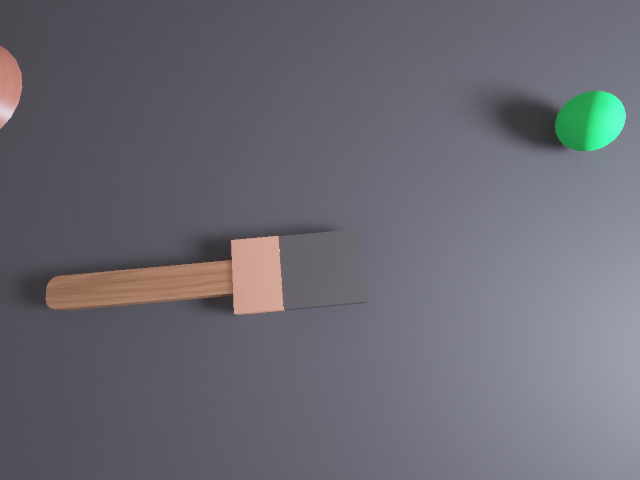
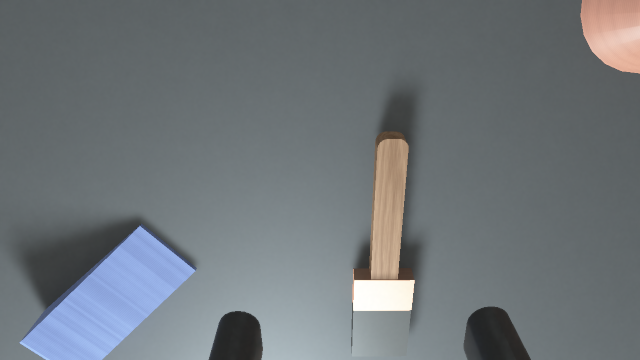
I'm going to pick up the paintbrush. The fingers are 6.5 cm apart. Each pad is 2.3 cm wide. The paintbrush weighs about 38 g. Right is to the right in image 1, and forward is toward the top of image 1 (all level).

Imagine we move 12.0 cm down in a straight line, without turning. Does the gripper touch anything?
No
